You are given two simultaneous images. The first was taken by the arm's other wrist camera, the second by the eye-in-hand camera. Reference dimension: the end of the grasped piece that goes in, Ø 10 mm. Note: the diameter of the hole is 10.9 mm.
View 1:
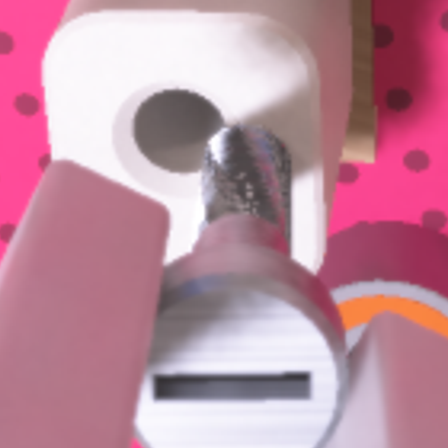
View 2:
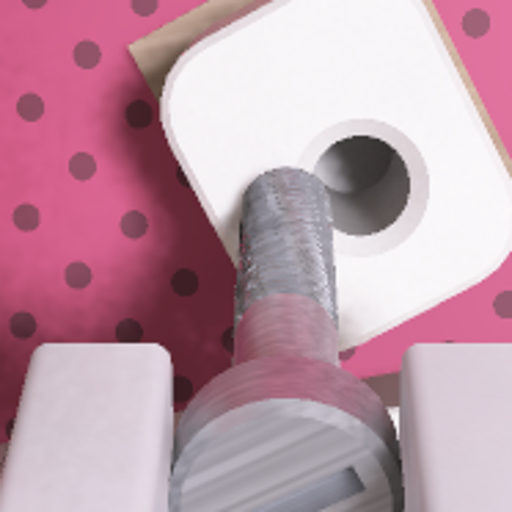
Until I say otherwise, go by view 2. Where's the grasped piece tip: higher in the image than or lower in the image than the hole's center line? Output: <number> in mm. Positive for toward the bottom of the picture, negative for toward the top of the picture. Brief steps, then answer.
Tip at (286, 207), hole at (361, 188)
Gap along the axis ≈ 1.5 mm
Pushed straight in, it lands at (286, 206)
Its miss has a component of 17.5 px toward the bottom of the picture
Scale that way ≈ 9.33 px/mm
Offset = 17.5 / 9.33 = 1.9 mm
Answer: 1.9

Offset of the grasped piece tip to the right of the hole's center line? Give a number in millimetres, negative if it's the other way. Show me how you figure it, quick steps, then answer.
Tip at (286, 207), hole at (361, 188)
Gap along the axis ≈ 1.5 mm
Pushed straight in, it lands at (286, 206)
Its miss has a component of 74.6 px left
Scale that way ≈ 9.26 px/mm
Offset = 74.6 / 9.26 = 8.1 mm
Answer: -8.1

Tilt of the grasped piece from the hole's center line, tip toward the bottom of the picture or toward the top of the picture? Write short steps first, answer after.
Tip at (286, 207)
50 mm back along its center line: (286, 431)
If it were straight, that would be at (285, 291)
The difference has a component of 143.8 px toward the bottom of the picture
At about 11.69 px/mm, that's 143.8 / 11.69 = 12.3 mm
Its rear end leans asin(12.3 / 50) = 14° that way, so its tip points toward the top of the picture
Answer: up

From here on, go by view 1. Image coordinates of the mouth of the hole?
(177, 140)

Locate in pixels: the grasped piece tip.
(247, 165)

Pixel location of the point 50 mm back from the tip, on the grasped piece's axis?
(236, 328)

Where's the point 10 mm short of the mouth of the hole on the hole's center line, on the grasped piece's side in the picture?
(162, 184)

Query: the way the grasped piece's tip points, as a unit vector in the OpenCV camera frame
[0.00, -0.30, 0.95]

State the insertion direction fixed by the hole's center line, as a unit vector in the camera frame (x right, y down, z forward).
[0.11, -0.50, 0.86]

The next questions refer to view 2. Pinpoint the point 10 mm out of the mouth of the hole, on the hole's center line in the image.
(364, 201)

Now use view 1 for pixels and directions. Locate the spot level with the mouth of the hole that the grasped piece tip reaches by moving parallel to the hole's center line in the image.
(249, 158)

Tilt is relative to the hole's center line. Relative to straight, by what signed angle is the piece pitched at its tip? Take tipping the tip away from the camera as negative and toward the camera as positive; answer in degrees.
-14°

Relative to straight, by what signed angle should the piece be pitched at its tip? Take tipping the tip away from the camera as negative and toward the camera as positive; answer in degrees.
+14°
